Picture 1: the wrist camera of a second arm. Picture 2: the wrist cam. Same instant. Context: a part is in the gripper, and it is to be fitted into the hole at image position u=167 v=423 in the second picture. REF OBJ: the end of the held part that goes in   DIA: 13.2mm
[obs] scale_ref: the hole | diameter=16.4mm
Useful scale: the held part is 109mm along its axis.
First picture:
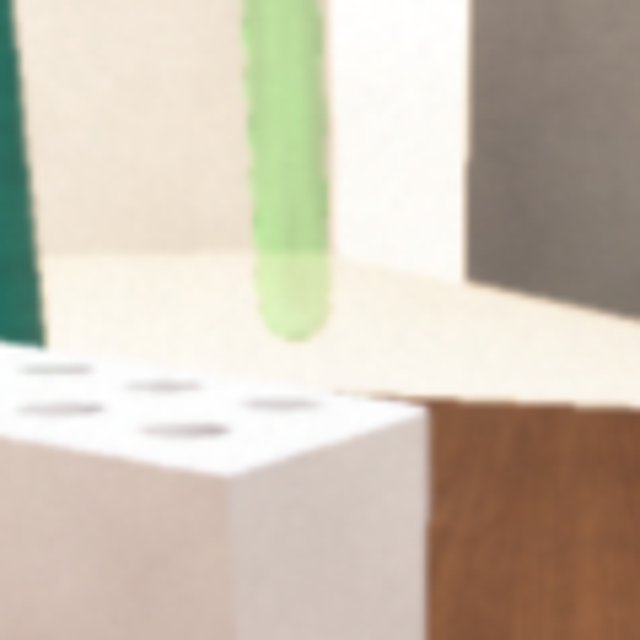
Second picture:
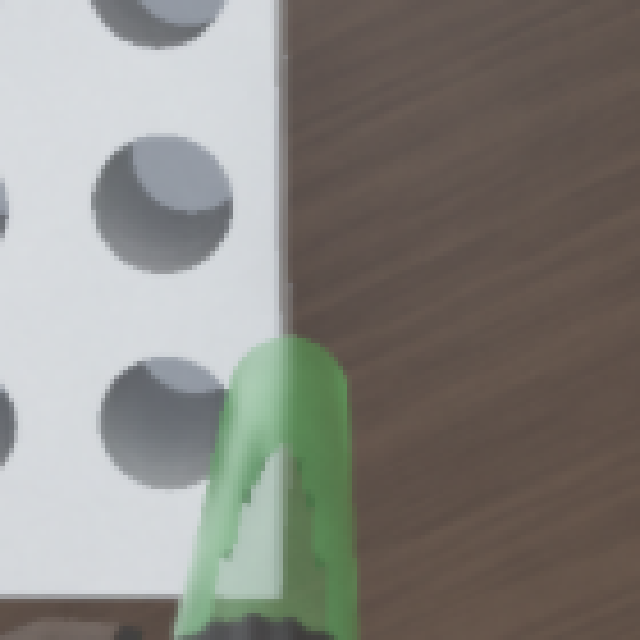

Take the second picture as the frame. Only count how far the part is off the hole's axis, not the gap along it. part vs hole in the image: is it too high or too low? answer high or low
high
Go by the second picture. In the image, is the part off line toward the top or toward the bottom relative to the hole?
Toward the top
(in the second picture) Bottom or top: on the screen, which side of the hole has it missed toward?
top
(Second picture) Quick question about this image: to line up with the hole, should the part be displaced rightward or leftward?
It should be displaced leftward.
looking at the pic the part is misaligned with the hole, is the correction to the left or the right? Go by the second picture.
to the left
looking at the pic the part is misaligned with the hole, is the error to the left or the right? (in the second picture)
to the right
